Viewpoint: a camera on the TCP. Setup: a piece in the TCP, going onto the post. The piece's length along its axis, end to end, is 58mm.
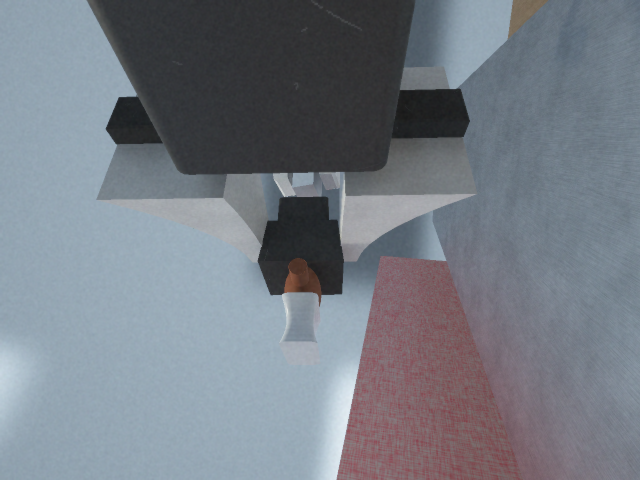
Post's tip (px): [307, 195]
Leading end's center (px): [305, 213]
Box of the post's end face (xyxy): [292, 184, 321, 205]
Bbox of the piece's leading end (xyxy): [278, 196, 329, 228]
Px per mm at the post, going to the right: 2.3
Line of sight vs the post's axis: 53°
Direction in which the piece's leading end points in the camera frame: [0.00, -0.86, 0.51]
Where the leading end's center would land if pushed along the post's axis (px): [306, 192]
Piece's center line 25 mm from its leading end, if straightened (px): [303, 267]
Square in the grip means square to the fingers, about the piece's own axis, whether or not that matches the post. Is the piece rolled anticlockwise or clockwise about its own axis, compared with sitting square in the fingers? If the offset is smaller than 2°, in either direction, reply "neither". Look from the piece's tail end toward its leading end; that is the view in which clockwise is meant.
neither
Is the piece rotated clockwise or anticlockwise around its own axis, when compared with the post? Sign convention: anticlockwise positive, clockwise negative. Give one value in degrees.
-14
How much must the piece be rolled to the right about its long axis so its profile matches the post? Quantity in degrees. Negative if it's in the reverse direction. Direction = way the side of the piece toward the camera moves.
-14
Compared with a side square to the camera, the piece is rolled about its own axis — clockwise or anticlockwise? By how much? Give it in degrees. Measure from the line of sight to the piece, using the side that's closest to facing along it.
Anticlockwise, 5°
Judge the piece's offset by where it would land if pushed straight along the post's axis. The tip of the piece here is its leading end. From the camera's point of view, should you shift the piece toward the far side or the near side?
The far side
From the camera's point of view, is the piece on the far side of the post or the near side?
The near side
